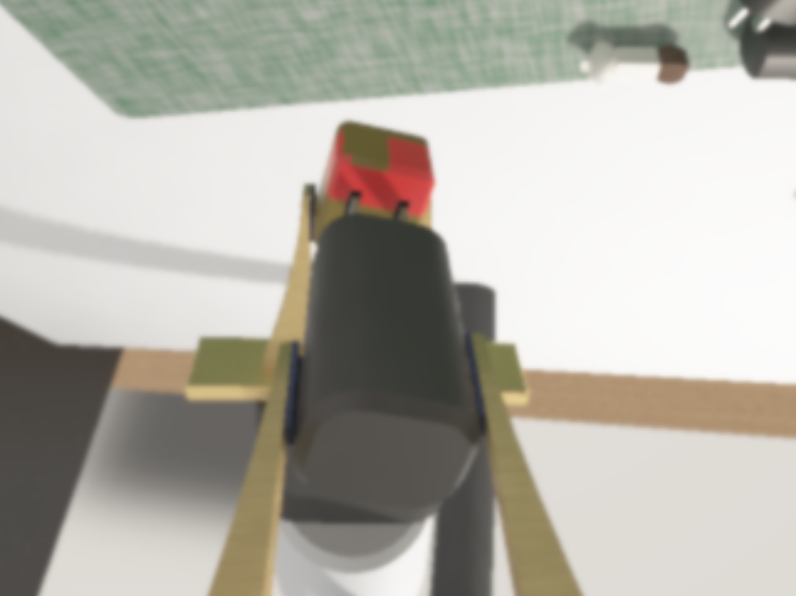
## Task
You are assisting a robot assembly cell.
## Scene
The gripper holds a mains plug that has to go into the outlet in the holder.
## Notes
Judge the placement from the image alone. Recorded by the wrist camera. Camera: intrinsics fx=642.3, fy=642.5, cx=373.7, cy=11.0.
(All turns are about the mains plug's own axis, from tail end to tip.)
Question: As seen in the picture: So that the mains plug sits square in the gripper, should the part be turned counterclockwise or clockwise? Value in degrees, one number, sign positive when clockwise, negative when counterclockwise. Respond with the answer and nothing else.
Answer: -17
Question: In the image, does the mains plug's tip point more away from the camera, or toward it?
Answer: Away
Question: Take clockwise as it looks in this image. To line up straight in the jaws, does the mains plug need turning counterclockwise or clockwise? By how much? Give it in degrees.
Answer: Counterclockwise, 17°
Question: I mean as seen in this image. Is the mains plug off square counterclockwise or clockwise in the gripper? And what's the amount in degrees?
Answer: Clockwise, 17°
